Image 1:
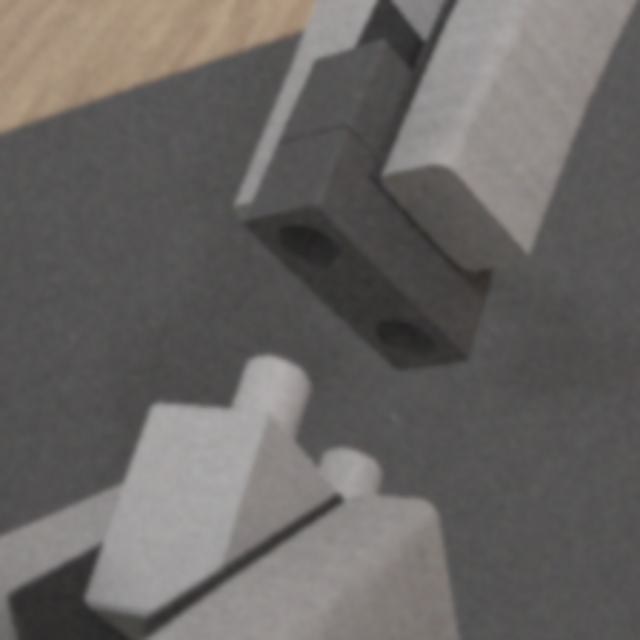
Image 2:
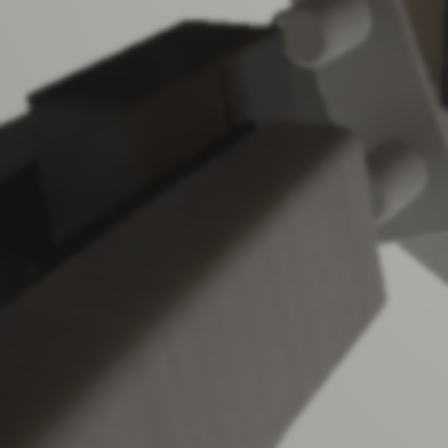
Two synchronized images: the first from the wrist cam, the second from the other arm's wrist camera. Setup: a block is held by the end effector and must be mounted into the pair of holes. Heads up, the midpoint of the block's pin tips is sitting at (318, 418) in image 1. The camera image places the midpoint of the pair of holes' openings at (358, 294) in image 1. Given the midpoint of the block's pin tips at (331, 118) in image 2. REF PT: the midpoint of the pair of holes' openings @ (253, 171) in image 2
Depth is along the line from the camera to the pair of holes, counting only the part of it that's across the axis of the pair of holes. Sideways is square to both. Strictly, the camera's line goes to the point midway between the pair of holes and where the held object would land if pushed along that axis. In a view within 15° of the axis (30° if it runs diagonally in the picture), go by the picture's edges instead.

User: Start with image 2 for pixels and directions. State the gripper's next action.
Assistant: Roll the block 14 deg counterclockwise, as seen from its rear end. Then push it straight in.
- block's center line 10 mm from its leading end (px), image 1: (292, 505)
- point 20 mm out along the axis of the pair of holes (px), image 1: (306, 456)
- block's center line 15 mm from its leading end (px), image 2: (397, 74)
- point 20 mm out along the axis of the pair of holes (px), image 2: (351, 105)
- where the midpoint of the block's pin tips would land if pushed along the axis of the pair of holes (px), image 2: (253, 171)
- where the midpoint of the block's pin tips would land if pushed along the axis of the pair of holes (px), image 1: (359, 294)
